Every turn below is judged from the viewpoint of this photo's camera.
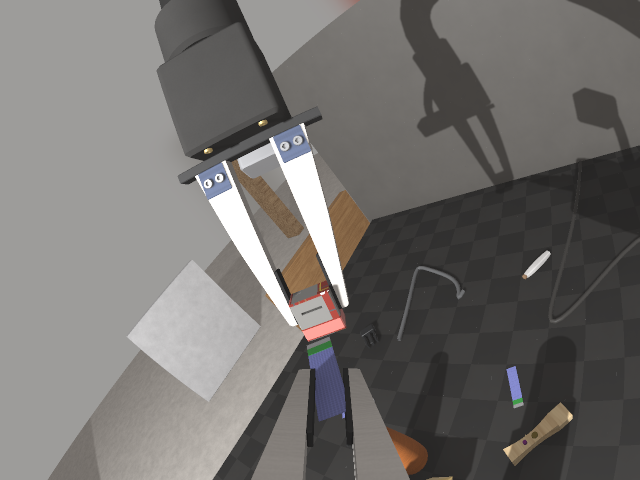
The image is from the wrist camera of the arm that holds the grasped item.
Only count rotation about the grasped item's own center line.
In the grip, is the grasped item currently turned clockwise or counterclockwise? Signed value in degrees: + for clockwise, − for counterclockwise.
-21
